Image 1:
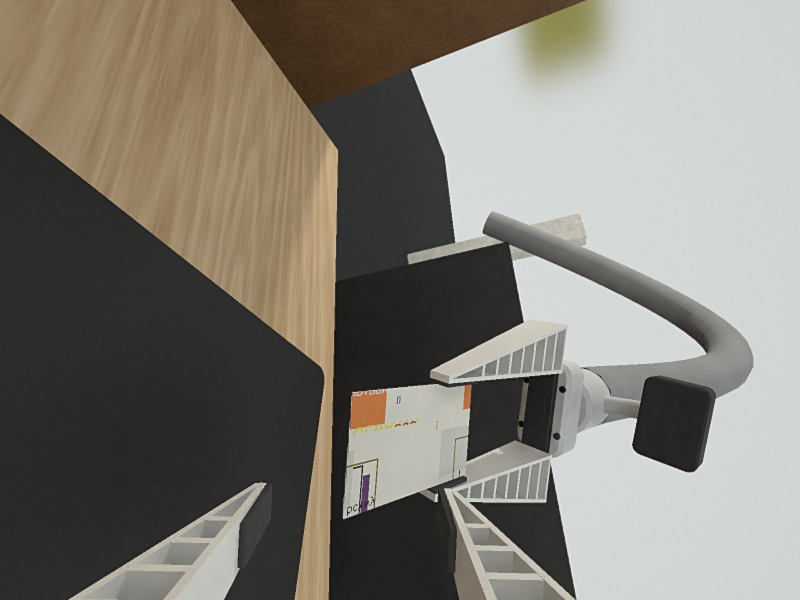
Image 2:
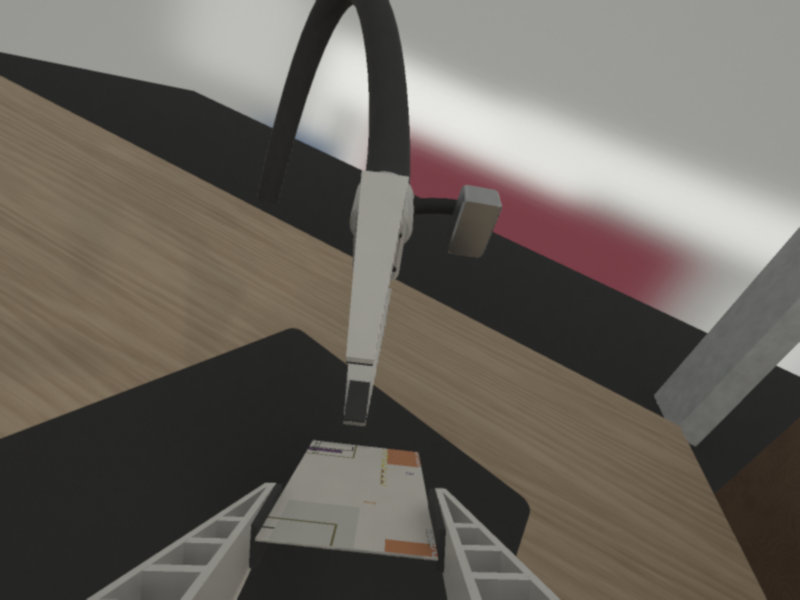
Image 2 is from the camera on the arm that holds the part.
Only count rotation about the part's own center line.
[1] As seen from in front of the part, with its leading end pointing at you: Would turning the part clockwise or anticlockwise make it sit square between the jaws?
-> clockwise

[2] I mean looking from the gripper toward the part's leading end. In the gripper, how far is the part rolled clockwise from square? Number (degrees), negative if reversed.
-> 4

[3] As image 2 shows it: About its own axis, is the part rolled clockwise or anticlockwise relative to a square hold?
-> clockwise

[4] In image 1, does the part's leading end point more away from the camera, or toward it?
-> toward

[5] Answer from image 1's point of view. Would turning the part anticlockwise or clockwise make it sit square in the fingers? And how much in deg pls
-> 4° clockwise
